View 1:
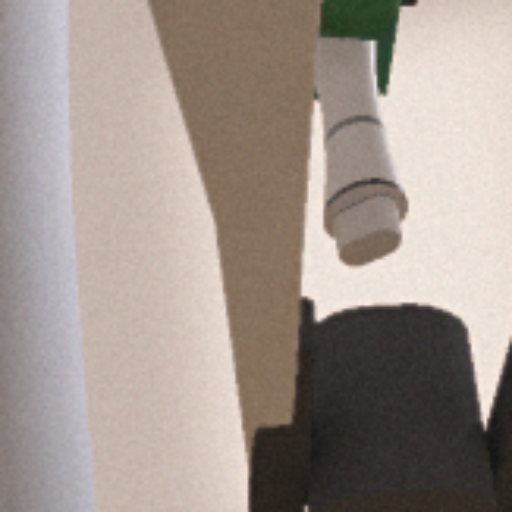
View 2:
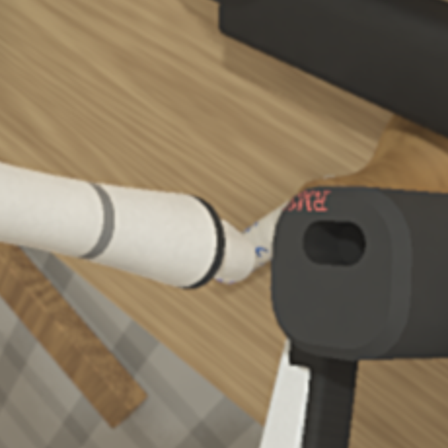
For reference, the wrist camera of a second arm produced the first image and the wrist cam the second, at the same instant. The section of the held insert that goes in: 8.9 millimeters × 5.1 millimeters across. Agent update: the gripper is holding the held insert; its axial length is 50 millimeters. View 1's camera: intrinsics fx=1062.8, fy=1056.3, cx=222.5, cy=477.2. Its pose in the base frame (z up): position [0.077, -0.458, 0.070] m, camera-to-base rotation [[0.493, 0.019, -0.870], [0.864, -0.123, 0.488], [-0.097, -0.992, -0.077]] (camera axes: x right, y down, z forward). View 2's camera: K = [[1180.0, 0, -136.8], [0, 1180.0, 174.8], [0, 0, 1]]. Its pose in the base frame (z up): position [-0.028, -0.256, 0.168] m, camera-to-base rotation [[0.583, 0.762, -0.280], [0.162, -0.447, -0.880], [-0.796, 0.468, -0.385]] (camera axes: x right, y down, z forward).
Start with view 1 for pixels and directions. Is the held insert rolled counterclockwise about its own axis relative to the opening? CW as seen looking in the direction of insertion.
No
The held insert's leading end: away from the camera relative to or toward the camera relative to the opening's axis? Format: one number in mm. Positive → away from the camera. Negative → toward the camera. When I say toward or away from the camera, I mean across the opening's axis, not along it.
-1.4
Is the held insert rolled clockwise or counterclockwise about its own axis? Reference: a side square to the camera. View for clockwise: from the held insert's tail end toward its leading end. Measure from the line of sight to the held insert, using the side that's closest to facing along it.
Clockwise
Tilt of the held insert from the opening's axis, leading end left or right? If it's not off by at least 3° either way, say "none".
none
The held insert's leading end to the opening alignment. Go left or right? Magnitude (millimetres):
Left, 0.1 mm
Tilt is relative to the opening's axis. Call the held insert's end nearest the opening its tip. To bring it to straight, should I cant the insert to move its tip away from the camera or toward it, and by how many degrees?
Tip away from the camera, 7°
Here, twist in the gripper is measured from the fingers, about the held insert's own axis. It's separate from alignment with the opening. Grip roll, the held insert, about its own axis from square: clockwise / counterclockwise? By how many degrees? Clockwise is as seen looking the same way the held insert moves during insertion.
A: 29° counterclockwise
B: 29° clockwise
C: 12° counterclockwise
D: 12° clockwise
B
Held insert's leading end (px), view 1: (370, 248)
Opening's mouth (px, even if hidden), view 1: (382, 362)
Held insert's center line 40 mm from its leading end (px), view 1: (343, 63)
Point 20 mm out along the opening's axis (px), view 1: (368, 236)
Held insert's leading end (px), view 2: (228, 250)
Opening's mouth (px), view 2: (333, 243)
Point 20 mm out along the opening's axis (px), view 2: (210, 237)
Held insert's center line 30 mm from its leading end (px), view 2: (14, 205)
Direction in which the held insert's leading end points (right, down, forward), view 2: [0.86, 0.18, 0.47]
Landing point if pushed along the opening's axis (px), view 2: (332, 254)
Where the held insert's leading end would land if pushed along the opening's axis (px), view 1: (382, 356)
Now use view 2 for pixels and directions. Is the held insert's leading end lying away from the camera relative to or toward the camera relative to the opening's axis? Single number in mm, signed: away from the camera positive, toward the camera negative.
0.1
